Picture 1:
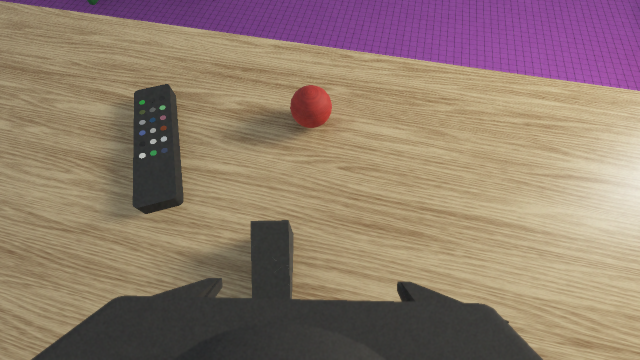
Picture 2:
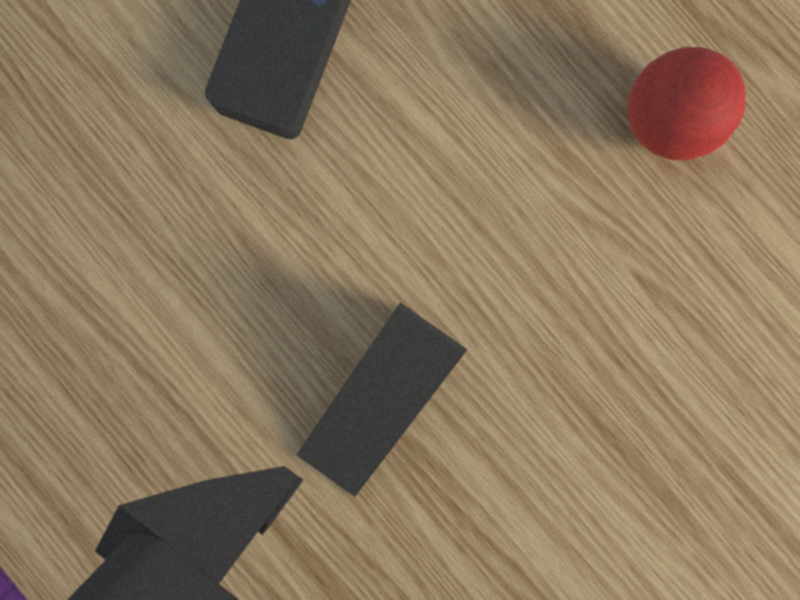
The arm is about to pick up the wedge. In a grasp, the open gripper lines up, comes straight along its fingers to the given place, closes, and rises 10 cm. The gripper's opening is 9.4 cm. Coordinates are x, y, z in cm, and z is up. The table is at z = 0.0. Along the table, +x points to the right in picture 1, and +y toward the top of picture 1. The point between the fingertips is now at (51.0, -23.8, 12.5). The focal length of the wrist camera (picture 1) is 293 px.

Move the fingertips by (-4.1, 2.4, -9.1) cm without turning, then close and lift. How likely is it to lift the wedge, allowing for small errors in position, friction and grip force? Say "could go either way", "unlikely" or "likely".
unlikely
